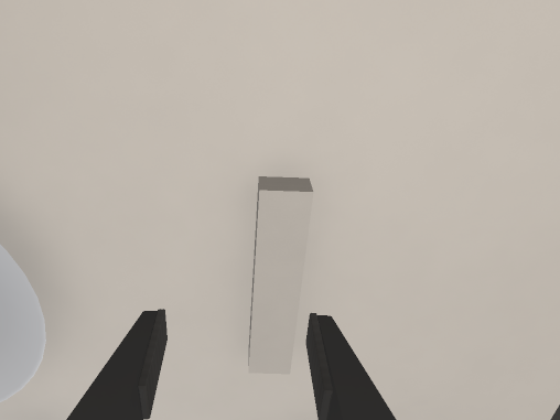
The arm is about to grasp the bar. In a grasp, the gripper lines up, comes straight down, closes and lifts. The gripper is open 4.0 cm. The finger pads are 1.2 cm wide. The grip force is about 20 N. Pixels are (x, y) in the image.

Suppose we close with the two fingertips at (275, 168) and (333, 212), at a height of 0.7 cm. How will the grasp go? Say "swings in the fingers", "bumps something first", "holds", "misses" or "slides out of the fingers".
slides out of the fingers
